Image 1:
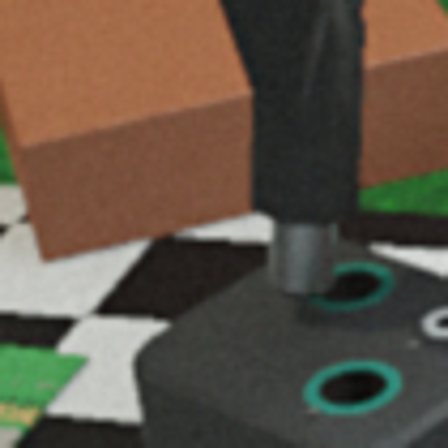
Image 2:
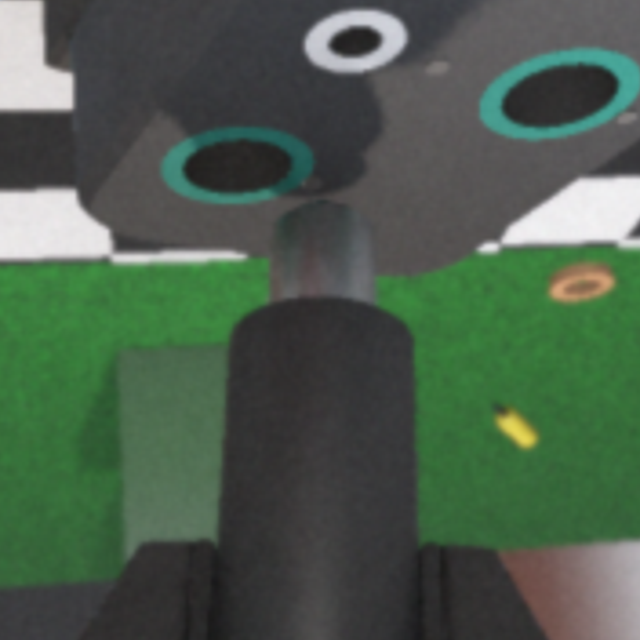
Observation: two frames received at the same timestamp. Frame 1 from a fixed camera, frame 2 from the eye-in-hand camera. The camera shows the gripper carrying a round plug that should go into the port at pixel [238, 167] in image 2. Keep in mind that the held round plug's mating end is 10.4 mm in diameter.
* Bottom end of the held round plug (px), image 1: [301, 289]
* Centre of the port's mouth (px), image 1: [349, 286]
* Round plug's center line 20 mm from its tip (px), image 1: [305, 166]
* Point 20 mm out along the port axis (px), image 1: [330, 170]
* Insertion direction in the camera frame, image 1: [0.16, 0.96, 0.21]
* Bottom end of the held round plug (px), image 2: [323, 222]
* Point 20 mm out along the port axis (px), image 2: [253, 364]
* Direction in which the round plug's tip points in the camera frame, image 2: [0.01, -0.88, 0.47]
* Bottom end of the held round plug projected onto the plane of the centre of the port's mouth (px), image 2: [320, 187]
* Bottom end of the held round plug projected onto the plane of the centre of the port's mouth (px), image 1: [305, 312]
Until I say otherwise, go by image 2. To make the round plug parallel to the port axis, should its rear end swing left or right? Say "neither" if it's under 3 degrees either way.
Right
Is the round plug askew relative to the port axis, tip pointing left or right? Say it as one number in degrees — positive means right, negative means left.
6
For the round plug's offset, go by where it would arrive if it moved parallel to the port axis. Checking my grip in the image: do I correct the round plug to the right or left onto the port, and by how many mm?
Left, 8 mm
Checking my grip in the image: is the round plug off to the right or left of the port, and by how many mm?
Right, 8 mm
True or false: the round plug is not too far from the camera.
False
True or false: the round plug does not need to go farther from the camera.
True
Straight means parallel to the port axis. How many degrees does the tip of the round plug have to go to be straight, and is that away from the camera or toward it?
9°, toward the camera
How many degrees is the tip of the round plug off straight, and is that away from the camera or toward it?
9°, away from the camera
